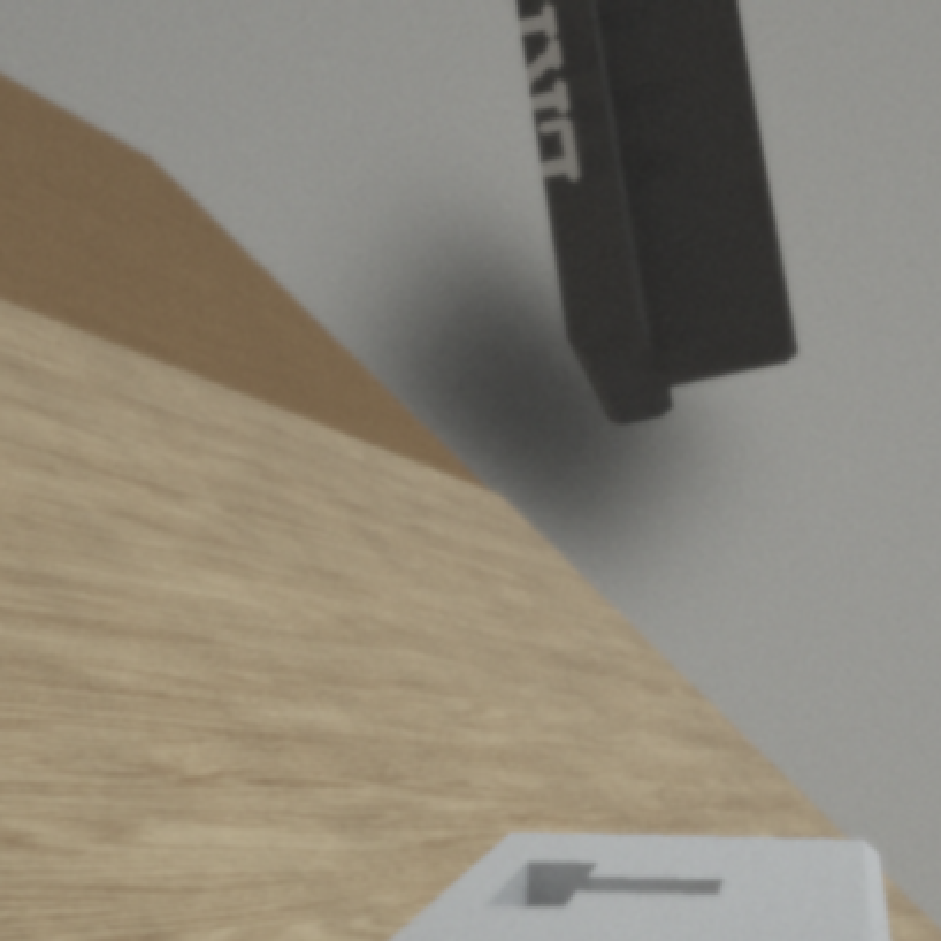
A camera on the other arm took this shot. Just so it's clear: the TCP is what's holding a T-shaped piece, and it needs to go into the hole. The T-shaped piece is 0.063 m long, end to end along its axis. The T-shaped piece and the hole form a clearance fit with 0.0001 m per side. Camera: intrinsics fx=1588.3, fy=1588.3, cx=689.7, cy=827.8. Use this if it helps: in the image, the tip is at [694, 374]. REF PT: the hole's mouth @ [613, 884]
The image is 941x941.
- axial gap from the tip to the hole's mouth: 26.4 mm
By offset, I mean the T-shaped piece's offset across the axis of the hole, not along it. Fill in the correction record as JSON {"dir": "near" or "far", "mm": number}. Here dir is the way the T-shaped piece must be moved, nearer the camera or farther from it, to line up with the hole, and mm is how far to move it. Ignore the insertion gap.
{"dir": "near", "mm": 3.8}
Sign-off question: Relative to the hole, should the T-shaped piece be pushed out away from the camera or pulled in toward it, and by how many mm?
In toward the camera, 3.8 mm
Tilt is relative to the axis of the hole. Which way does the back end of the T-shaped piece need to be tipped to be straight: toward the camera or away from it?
The back end needs to be tipped toward the camera.
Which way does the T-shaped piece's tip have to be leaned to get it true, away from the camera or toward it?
Away
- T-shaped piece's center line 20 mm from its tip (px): [637, 24]
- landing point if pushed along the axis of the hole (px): [692, 869]
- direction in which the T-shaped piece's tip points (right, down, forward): [0.15, 0.98, -0.13]
